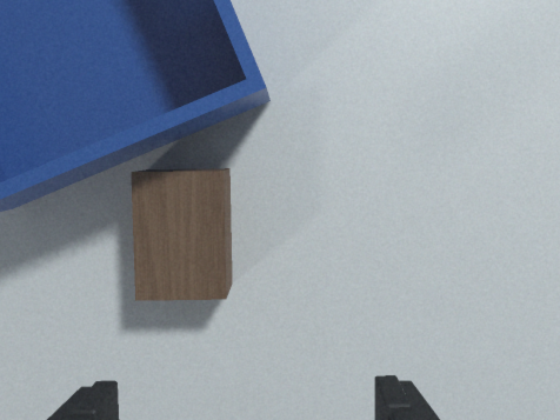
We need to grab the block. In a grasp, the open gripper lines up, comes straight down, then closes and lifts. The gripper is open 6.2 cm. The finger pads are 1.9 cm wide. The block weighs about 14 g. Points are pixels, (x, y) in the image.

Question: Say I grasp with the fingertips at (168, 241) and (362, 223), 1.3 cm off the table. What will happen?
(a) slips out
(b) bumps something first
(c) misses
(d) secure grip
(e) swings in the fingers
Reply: b
